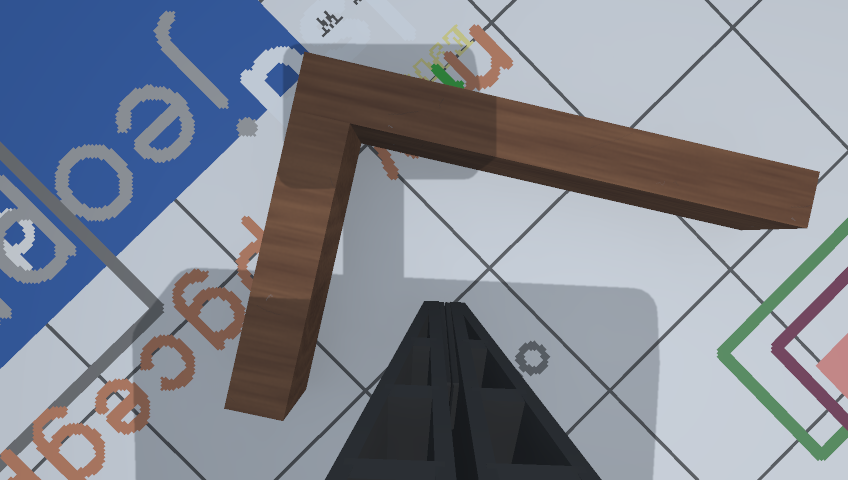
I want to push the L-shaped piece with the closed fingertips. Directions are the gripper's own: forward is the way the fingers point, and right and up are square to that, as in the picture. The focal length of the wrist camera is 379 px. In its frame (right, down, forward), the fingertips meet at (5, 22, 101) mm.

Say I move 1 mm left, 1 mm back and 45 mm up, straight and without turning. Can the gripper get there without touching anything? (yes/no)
yes

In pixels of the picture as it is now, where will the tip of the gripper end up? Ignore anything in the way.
(454, 153)

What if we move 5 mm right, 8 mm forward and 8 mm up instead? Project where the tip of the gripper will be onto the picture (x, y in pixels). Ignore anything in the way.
(460, 280)
